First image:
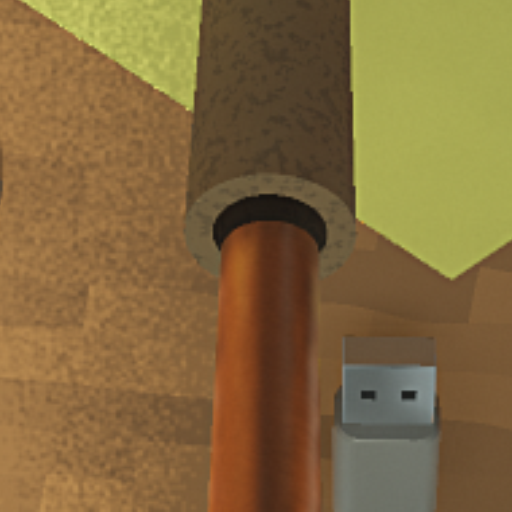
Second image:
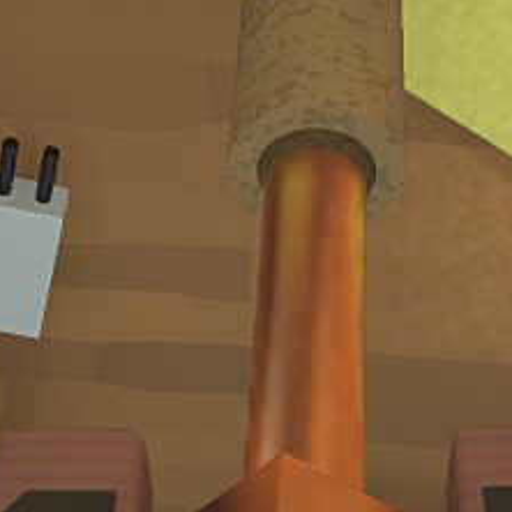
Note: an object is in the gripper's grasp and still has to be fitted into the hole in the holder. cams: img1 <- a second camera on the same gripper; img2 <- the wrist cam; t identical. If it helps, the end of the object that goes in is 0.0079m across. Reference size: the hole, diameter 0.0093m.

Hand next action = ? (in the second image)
It's lined up and straight, so guide it straight in.
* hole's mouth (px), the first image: [270, 233]
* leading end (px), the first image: [269, 253]
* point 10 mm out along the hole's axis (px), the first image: [267, 346]
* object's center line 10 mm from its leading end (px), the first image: [267, 369]
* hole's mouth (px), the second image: [316, 172]
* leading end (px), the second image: [315, 186]
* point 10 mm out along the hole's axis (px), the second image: [313, 268]
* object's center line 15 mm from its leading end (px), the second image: [309, 336]
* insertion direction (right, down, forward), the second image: [0.03, -0.75, 0.66]
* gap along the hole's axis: 2 mm
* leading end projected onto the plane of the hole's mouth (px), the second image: [316, 170]
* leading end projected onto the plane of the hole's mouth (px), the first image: [270, 235]
